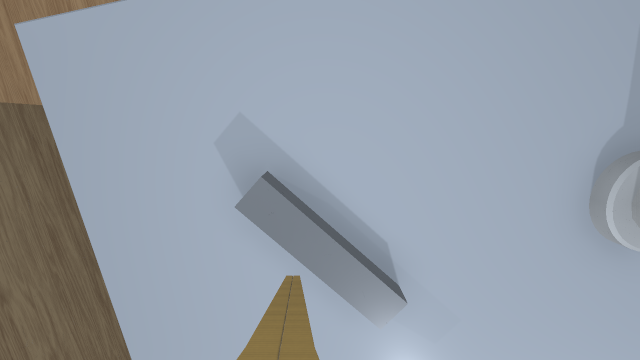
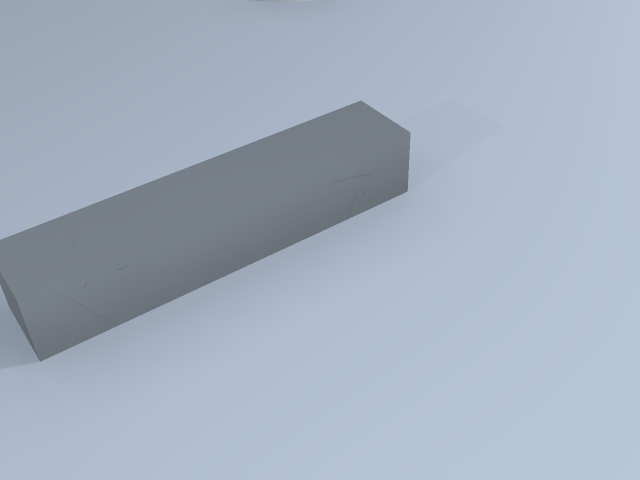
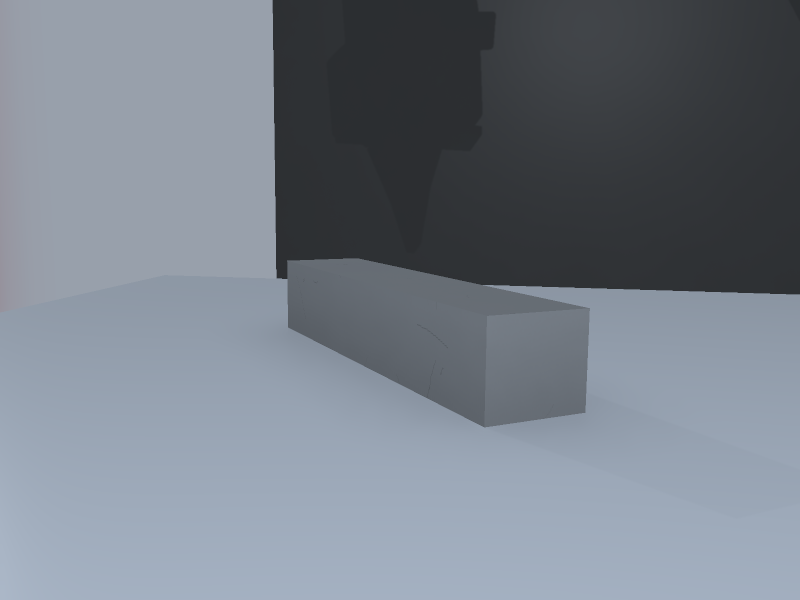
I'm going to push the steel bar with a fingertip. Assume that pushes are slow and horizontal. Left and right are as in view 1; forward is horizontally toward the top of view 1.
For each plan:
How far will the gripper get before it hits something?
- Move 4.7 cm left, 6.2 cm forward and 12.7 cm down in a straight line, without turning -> All the way
